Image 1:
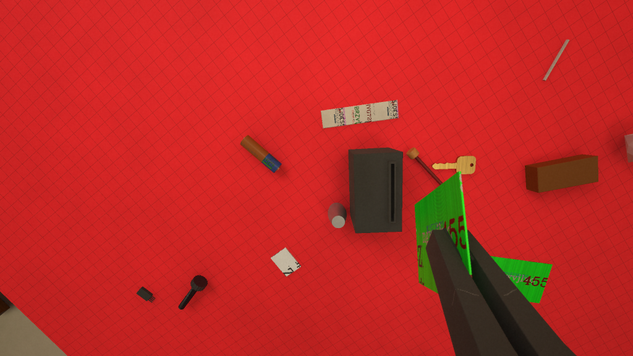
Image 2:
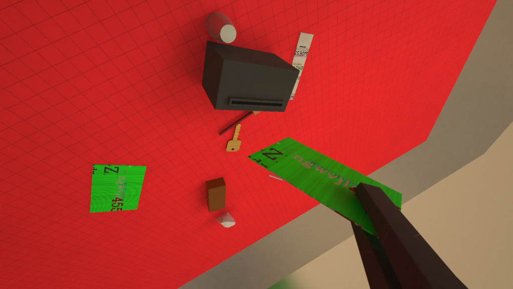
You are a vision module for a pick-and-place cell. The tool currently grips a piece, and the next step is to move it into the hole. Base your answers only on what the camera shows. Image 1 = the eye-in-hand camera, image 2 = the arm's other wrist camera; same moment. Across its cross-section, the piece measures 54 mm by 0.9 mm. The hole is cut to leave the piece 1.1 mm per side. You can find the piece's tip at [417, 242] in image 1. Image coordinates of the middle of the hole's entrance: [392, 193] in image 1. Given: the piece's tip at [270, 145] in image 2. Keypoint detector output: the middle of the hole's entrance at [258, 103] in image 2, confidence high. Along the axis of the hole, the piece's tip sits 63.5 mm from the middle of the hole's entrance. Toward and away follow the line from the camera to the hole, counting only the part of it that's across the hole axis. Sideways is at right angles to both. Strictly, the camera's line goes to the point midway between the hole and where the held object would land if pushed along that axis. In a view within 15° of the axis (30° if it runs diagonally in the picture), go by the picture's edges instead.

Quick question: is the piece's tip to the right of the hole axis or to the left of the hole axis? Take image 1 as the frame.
right
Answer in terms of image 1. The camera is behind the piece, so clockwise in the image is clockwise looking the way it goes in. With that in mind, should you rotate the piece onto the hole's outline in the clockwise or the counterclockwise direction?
Rotate it in the counterclockwise direction.
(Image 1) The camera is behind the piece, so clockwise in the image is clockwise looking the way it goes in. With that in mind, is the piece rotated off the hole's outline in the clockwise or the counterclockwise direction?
It's rotated off in the clockwise direction.
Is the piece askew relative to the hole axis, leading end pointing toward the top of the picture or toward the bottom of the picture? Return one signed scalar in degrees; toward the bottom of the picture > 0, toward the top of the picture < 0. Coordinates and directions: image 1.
+26
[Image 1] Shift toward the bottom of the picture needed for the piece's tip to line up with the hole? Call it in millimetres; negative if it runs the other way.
-19.6
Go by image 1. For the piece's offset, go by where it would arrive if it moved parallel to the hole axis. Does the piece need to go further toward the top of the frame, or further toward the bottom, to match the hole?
Further toward the top
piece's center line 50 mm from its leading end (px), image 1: [438, 240]
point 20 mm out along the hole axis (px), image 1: [398, 199]
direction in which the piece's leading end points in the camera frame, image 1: [0.15, 0.26, 0.95]
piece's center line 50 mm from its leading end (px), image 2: [336, 181]
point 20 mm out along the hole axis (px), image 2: [267, 114]
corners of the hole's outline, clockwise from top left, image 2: [232, 100], [282, 103], [281, 106], [231, 103]
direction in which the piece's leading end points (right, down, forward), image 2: [-0.78, -0.44, 0.45]
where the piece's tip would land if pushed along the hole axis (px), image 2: [239, 103]
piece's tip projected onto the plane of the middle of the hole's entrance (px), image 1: [393, 213]
